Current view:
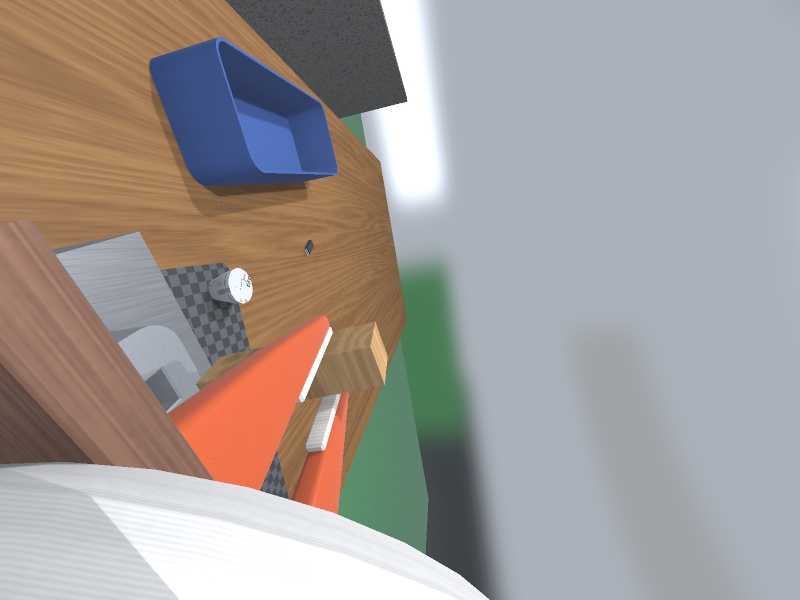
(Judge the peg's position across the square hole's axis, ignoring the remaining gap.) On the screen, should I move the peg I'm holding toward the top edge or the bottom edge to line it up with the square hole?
bottom

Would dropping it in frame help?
Yes

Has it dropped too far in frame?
No

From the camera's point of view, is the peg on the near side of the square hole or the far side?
The near side.

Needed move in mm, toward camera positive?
-4.9 mm

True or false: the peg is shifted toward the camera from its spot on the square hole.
True

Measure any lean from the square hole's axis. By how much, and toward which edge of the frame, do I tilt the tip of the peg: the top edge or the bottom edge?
5° toward the top edge

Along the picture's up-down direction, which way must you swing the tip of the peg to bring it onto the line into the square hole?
Upward

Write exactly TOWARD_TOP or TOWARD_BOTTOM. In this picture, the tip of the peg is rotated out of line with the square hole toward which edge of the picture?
TOWARD_BOTTOM
